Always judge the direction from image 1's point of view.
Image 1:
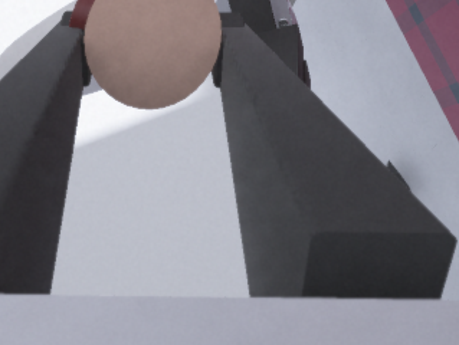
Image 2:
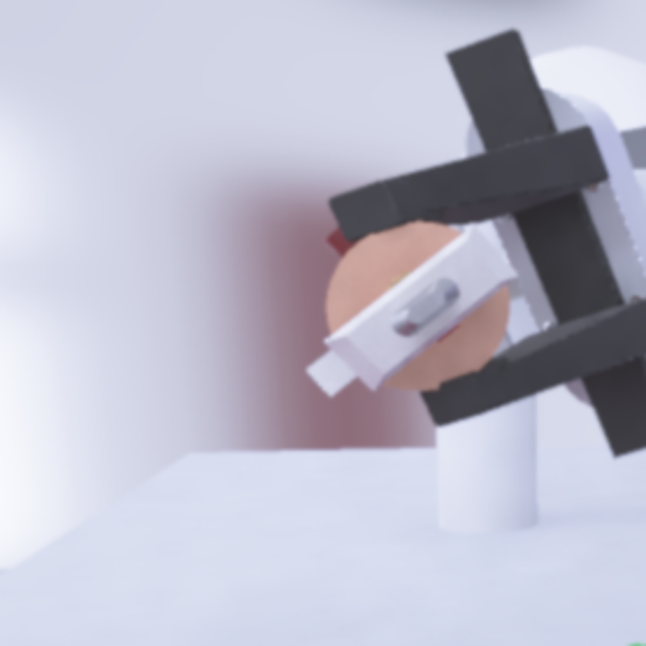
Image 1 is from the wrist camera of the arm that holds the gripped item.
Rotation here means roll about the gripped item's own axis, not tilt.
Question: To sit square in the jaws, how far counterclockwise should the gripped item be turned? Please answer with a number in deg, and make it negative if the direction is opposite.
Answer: 19.2
